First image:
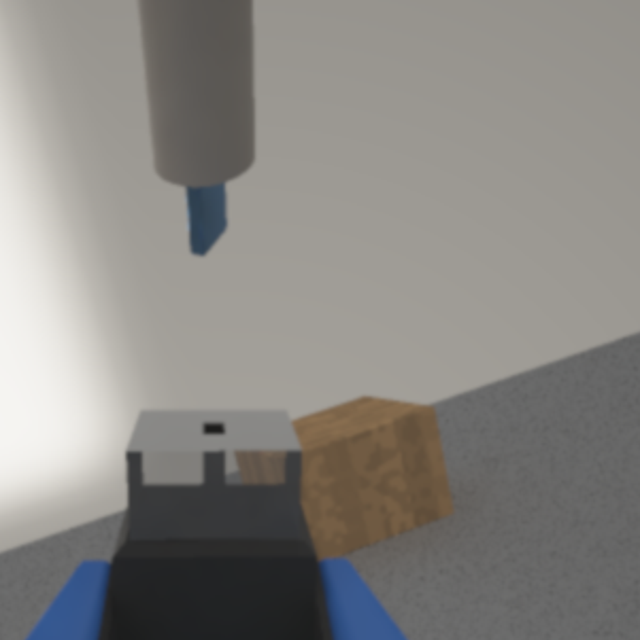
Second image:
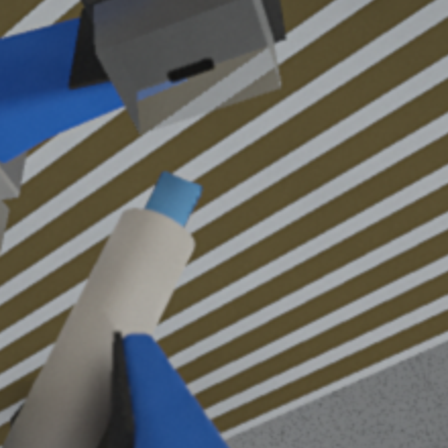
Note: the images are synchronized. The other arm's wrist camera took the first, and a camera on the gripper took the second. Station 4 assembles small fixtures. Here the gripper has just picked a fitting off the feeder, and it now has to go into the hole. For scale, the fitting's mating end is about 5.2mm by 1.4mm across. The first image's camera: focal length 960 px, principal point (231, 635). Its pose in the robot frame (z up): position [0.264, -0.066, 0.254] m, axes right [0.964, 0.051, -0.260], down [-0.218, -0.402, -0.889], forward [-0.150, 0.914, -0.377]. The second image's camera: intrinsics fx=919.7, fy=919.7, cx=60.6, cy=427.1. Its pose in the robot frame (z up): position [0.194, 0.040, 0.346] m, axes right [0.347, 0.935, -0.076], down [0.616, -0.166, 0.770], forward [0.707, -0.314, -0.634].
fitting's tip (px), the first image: (209, 240)
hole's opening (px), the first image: (213, 428)
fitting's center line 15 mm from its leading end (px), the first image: (198, 53)
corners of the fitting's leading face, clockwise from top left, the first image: (214, 224), (228, 227), (204, 257), (189, 254)
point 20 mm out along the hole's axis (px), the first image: (211, 201)
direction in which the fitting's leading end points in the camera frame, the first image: [0.03, 0.61, 0.79]
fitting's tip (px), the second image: (182, 181)
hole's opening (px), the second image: (190, 70)
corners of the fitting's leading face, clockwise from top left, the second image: (162, 170), (203, 186), (202, 192), (161, 176)
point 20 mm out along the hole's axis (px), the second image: (204, 198)
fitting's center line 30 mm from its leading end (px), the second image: (71, 402)
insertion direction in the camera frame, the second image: [-0.02, -0.90, 0.43]
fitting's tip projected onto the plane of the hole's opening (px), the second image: (172, 75)
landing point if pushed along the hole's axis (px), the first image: (211, 433)
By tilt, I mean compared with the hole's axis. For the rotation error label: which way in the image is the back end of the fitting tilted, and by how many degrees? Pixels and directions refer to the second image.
Left, 28°
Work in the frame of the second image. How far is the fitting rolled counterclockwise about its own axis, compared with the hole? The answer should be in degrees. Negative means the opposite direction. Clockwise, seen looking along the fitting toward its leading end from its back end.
-25
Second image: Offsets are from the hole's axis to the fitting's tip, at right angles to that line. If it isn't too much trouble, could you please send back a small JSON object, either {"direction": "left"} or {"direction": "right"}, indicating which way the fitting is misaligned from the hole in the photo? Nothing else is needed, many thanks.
{"direction": "left"}
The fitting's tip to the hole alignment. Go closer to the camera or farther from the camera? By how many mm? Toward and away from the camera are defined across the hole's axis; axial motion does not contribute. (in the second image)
0 mm
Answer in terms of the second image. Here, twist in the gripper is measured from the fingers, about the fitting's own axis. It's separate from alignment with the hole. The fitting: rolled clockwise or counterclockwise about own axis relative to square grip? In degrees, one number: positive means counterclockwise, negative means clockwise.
2
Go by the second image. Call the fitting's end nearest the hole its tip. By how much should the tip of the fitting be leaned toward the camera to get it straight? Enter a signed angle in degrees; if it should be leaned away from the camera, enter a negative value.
-5°
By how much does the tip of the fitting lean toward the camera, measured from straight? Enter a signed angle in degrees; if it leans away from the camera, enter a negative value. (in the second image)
5°
